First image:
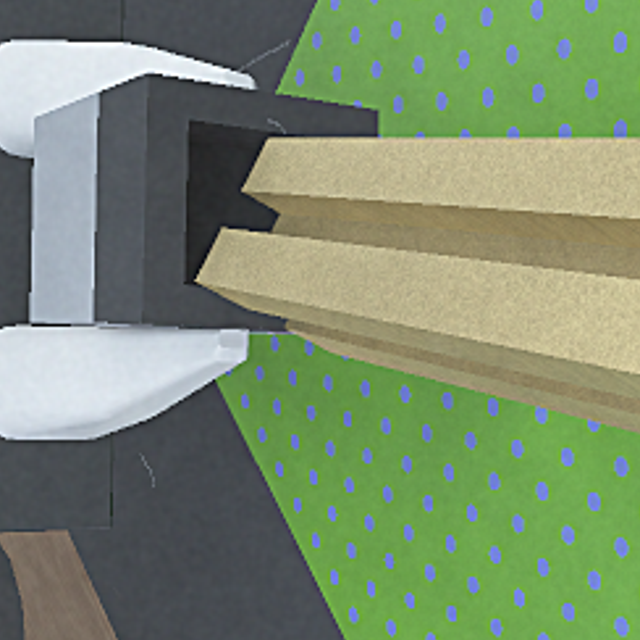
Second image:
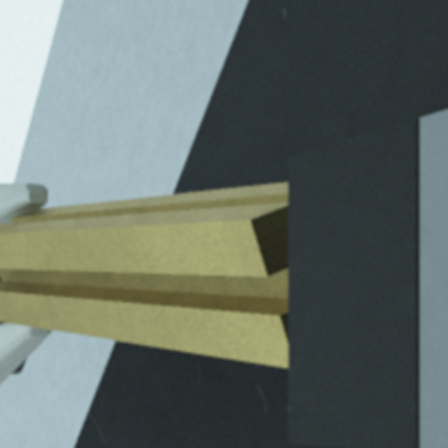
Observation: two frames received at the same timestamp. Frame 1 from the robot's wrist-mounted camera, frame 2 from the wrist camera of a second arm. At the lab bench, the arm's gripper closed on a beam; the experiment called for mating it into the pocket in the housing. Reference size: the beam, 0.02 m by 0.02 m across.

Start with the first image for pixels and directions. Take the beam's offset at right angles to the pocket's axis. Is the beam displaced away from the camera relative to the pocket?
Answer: No
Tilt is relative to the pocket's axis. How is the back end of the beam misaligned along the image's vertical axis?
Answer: Tilted down
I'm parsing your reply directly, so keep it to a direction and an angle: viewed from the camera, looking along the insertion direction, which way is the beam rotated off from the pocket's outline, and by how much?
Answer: clockwise 24°
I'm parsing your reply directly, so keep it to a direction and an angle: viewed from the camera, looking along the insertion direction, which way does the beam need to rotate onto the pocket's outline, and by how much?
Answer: counterclockwise 24°
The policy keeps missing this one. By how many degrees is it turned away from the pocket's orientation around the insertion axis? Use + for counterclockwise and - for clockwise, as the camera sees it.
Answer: -24°
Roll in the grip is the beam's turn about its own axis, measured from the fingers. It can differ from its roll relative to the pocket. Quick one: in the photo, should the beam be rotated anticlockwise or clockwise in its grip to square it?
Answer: It should be rotated anticlockwise in its grip.
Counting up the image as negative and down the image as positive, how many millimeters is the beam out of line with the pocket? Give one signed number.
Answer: +5.3 mm
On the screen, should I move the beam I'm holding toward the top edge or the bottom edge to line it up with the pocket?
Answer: top
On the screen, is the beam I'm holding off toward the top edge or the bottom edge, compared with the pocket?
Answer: bottom
